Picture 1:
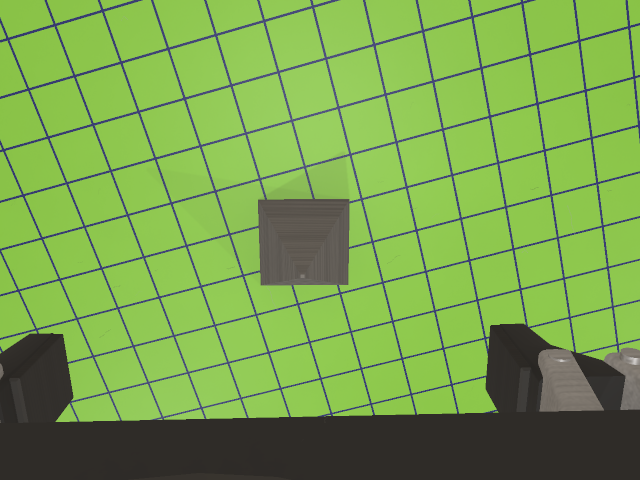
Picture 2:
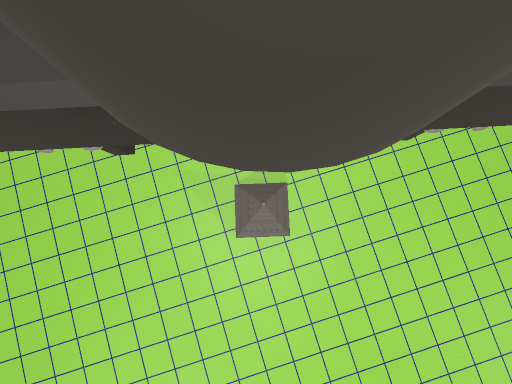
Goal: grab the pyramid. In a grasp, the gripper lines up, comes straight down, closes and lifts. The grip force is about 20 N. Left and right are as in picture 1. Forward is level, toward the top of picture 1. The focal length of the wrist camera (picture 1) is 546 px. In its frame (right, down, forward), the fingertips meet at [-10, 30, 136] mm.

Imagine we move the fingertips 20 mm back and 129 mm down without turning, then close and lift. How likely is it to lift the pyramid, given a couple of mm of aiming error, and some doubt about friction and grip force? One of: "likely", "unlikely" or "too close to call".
likely

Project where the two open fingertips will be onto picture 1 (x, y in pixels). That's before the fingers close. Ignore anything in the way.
[189, 267] and [403, 263]

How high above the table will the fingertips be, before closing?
40 mm

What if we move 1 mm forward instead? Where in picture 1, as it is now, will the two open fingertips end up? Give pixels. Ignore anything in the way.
[68, 360] and [487, 351]

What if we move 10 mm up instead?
[51, 387] and [499, 377]
